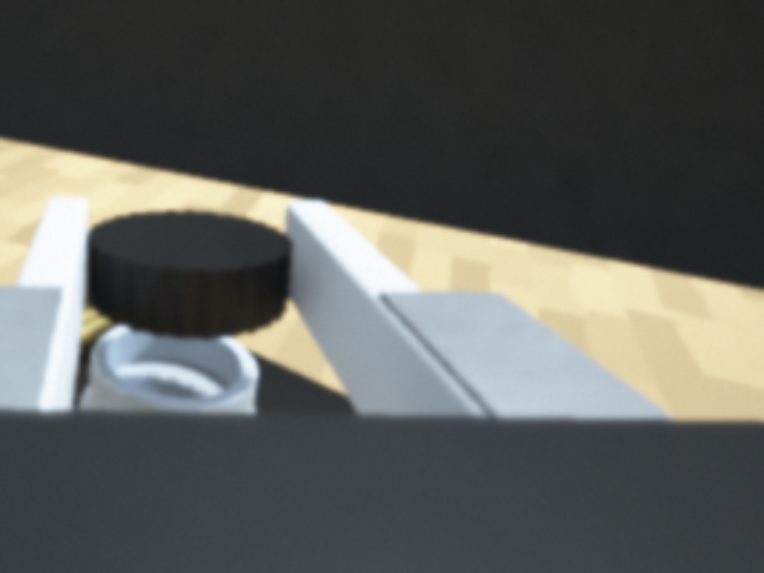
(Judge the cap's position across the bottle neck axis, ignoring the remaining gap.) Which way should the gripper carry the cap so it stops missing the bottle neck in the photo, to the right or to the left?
It should carry it to the left.

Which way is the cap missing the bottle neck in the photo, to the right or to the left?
It's missing it to the right.

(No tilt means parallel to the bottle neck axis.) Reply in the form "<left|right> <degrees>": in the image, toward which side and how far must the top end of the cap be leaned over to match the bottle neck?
right 4

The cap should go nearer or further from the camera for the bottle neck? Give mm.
Further, 6.4 mm.

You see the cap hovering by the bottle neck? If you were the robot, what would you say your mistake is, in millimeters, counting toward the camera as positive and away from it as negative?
+6.4 mm

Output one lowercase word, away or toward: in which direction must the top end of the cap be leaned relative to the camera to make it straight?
toward
